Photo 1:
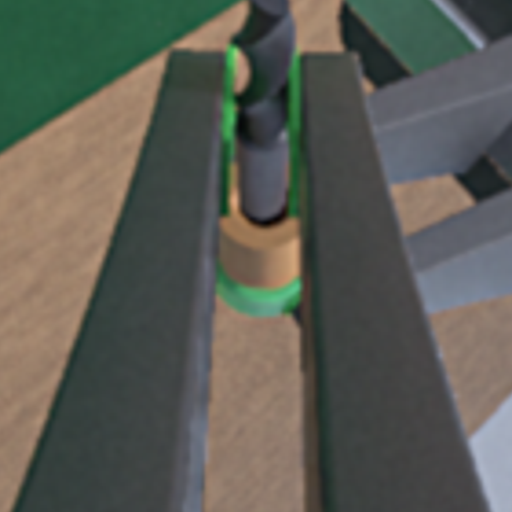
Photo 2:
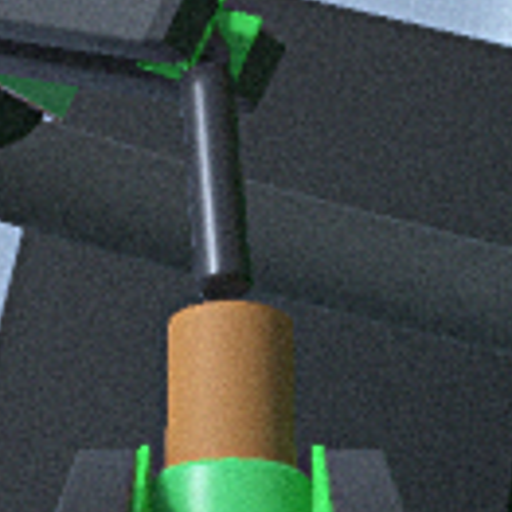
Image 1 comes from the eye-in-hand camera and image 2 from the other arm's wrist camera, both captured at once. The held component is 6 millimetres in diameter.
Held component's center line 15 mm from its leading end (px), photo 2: x=214, y=166
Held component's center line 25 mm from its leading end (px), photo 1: x=261, y=129
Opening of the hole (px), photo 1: x=264, y=199
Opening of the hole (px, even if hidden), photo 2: x=231, y=326
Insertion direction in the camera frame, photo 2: [0.00, 0.93, -0.36]
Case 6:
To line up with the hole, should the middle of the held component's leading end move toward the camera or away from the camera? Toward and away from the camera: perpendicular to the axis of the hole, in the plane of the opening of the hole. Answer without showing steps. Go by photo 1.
Away
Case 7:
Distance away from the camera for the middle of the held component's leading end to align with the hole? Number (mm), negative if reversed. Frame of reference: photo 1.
+1.2
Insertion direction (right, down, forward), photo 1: [-0.03, 0.54, 0.84]
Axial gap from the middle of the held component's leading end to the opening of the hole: 4.4 mm
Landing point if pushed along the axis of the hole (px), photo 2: x=225, y=330
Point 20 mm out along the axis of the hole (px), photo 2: x=231, y=151
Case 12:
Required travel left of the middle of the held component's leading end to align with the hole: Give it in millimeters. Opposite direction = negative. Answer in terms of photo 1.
-0.4
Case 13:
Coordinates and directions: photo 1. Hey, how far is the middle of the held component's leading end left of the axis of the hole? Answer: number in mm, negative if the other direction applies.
+0.4
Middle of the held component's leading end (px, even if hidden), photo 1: x=261, y=195
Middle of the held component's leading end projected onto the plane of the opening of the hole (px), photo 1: x=260, y=208
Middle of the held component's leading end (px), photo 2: x=225, y=290
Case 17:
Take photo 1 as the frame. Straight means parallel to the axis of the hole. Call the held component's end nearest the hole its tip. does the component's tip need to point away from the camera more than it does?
no
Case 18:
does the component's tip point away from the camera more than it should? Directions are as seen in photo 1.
yes
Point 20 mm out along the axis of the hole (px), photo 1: x=266, y=133
